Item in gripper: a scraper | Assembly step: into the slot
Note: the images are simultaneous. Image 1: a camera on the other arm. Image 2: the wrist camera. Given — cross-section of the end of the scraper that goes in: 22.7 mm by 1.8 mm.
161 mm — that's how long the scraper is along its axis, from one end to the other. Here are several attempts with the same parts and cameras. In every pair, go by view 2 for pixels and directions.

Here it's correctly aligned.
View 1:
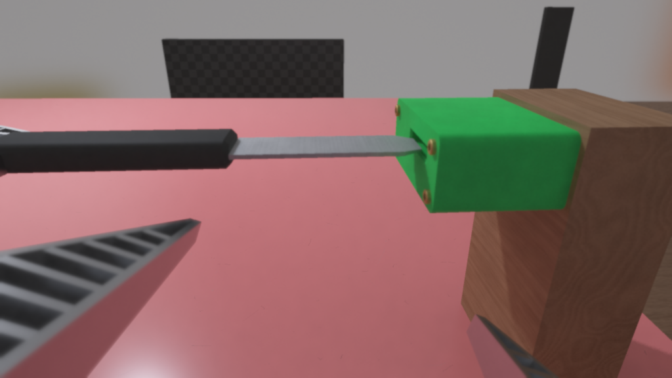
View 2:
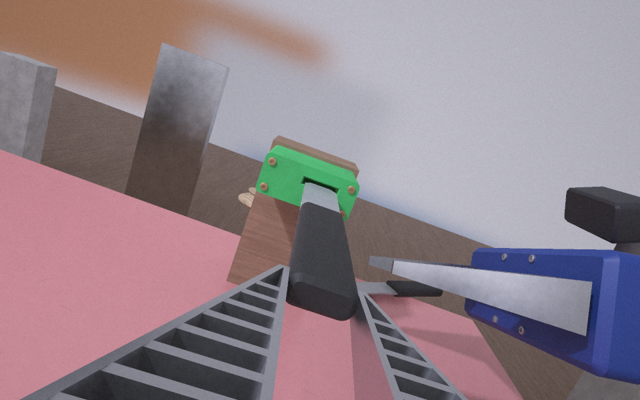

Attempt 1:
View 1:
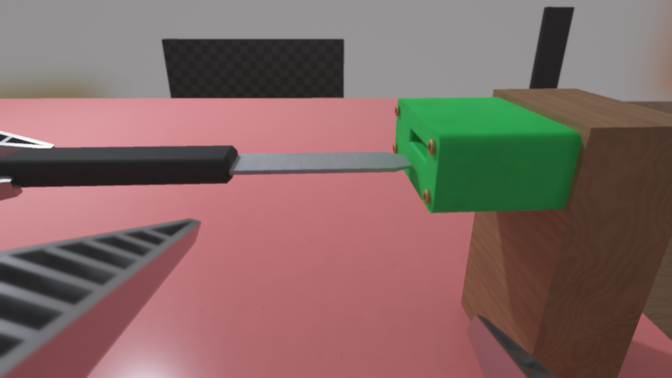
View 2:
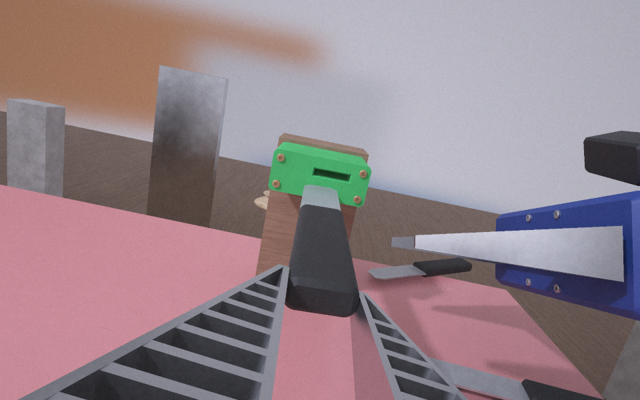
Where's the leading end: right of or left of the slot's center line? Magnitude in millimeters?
8 mm left
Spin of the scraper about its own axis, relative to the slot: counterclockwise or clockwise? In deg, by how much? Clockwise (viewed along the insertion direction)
2 deg counterclockwise
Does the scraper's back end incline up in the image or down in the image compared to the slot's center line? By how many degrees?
0 deg
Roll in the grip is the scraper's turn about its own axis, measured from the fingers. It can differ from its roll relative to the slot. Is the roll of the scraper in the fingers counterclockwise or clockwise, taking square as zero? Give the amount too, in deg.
10 deg counterclockwise
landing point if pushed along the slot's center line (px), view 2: (320, 186)
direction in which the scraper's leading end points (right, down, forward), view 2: [0.00, -0.24, 0.97]
